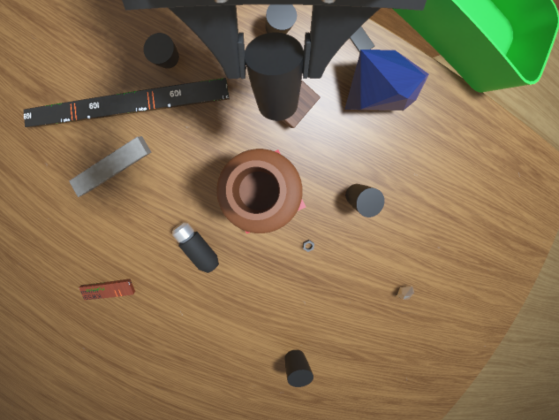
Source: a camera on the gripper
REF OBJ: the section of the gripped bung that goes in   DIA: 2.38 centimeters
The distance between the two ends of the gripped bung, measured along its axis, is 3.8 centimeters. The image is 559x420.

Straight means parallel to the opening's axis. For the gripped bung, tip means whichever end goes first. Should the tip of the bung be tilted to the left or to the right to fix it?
The tip should be tilted to the left.
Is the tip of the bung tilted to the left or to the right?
The tip is tilted to the right.
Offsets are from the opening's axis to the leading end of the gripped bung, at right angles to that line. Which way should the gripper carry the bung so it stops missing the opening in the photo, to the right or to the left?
It should carry it to the left.
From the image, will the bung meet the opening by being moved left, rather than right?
Yes
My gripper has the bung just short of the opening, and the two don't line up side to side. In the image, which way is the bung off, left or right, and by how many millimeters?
Right, 11 mm
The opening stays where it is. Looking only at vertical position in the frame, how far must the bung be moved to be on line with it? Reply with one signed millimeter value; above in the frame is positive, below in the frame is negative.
-43 mm
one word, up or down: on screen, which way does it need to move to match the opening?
down
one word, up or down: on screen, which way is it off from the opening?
up
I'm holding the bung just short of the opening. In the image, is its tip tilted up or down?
Down
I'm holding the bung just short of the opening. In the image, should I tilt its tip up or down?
Up
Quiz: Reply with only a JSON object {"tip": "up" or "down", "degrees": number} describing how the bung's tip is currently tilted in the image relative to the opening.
{"tip": "down", "degrees": 20}
